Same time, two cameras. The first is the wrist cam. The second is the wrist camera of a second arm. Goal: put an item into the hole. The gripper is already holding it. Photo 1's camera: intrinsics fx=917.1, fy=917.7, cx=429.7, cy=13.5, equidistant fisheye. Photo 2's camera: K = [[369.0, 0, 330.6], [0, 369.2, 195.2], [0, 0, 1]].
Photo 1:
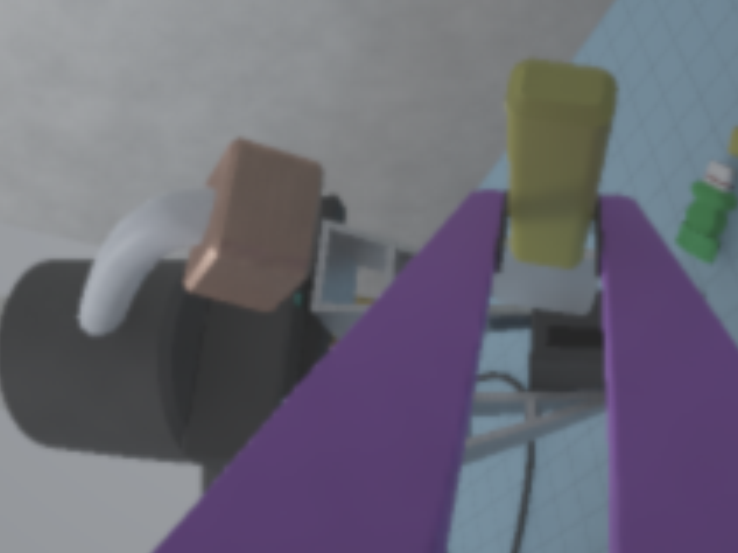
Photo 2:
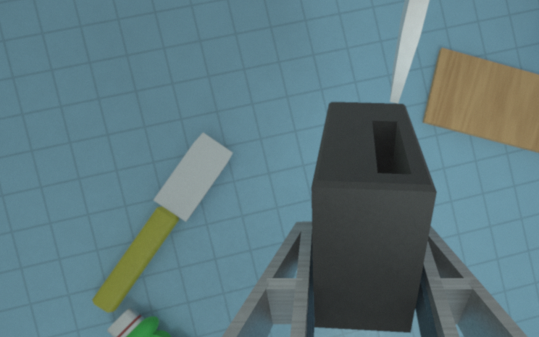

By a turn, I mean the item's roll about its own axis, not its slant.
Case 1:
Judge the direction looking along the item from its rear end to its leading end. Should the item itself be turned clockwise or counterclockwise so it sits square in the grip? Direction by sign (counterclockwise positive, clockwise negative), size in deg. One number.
6
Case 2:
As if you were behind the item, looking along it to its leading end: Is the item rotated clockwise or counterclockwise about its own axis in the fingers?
Clockwise
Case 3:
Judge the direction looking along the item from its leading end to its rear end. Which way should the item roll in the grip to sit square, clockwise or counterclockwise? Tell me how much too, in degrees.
6° clockwise
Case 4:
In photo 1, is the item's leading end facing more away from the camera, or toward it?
Away
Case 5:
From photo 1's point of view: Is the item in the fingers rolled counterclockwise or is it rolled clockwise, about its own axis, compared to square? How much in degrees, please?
6° clockwise
